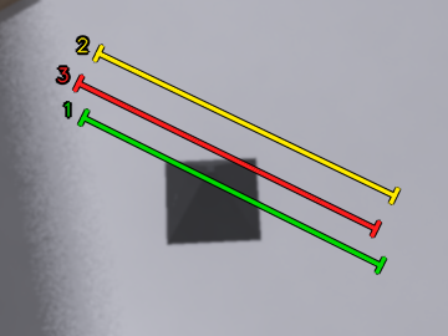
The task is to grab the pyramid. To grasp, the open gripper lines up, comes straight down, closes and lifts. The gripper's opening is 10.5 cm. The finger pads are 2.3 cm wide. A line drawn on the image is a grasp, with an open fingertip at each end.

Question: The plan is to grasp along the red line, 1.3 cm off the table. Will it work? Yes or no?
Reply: No
